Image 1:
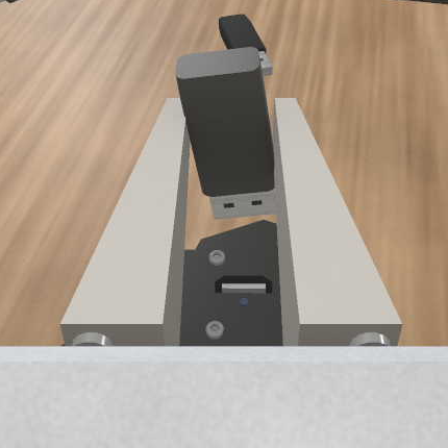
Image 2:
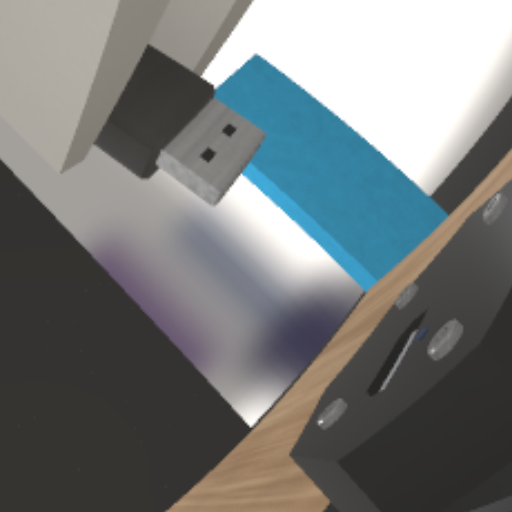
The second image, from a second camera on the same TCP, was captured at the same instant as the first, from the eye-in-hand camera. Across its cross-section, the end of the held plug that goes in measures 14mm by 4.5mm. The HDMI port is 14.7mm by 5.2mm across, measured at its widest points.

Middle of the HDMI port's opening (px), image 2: (395, 355)
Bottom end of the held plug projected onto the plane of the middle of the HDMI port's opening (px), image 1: (243, 296)
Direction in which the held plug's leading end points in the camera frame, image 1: [0.14, 0.81, 0.56]
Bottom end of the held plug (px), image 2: (239, 173)
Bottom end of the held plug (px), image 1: (245, 209)
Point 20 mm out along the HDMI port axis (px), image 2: (290, 248)
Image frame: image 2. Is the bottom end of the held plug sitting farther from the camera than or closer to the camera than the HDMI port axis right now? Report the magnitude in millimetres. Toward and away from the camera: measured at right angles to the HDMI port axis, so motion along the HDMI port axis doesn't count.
2.5 mm closer
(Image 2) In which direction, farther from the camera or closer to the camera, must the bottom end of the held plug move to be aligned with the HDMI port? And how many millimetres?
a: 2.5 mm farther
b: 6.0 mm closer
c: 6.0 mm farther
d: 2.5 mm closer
a
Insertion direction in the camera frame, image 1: [0.00, 0.83, 0.56]
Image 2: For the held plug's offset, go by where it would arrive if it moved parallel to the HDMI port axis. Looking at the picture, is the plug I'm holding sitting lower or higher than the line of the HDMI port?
higher
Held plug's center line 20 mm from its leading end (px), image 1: (232, 144)
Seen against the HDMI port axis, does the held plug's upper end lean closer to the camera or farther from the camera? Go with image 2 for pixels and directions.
Closer
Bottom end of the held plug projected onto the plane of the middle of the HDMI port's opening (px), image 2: (413, 342)
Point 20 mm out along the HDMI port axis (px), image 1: (244, 230)
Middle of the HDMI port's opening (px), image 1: (243, 284)
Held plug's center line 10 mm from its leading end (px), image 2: (177, 129)
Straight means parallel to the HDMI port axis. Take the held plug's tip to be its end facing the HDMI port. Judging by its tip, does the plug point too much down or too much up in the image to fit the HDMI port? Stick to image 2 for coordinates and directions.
up
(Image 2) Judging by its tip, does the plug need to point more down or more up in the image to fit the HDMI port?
down
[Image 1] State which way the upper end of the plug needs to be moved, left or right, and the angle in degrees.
Right, 8 degrees
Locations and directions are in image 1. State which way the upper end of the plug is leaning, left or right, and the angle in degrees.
Left, 8 degrees
